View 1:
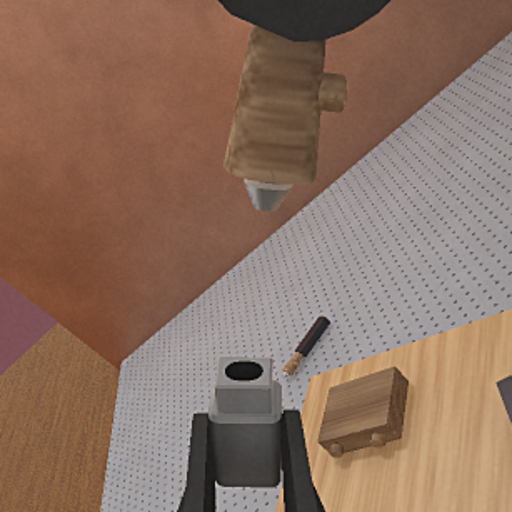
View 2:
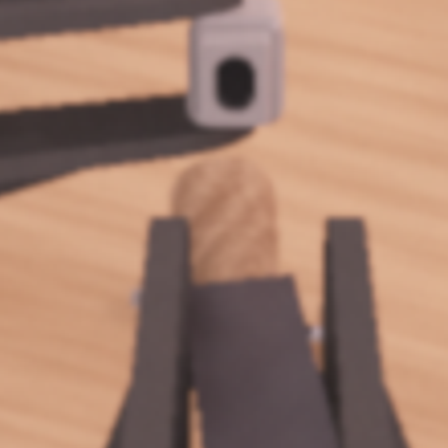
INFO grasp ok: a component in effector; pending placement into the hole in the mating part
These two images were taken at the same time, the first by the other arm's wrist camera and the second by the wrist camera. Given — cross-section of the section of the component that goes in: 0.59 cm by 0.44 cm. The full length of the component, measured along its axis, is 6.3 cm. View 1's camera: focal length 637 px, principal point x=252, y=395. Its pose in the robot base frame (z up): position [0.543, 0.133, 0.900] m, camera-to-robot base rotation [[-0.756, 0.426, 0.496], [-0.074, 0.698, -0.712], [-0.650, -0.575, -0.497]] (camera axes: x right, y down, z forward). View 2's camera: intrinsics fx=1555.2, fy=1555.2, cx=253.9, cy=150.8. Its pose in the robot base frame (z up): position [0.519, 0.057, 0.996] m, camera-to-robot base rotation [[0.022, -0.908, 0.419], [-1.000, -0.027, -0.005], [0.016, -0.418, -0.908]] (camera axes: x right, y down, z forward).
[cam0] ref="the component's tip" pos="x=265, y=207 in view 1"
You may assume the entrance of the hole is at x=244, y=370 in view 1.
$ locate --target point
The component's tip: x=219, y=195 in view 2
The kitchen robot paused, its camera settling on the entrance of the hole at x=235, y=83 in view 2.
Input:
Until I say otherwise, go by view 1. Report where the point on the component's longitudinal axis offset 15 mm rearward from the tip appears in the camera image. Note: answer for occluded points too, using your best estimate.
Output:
x=282, y=77
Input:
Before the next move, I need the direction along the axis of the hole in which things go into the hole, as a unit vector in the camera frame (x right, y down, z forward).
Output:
[0.03, 0.72, 0.70]
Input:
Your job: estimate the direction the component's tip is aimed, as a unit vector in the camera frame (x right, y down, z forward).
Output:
[-0.12, 0.77, 0.63]
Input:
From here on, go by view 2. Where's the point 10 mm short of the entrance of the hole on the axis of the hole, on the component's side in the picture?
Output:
x=233, y=104
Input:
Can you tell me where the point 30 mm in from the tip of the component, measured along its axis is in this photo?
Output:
x=250, y=373
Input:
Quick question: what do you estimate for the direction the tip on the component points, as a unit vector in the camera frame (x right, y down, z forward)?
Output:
[-0.09, -0.38, 0.92]
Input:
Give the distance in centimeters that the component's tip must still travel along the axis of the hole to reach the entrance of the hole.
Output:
2.86 cm
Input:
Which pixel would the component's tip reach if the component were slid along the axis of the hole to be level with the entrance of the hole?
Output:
x=226, y=120
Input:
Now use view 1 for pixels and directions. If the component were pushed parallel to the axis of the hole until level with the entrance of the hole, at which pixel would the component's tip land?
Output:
x=268, y=375
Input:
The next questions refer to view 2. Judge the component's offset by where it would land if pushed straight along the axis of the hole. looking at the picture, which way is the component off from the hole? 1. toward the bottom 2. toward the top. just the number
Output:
1
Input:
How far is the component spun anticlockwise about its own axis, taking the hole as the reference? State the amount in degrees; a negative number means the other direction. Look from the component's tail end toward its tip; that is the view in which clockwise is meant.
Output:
5
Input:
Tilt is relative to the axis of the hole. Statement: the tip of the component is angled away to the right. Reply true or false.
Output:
false
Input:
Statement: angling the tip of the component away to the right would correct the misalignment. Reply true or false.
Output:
true
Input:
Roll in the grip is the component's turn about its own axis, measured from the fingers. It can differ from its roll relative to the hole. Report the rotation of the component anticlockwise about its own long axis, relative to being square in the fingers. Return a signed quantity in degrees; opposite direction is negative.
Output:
4
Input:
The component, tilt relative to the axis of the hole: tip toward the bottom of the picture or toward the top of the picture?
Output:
up
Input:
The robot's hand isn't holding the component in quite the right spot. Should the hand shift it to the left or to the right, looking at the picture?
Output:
It should shift it to the right.
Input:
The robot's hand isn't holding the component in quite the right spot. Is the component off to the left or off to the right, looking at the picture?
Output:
It's off to the left.
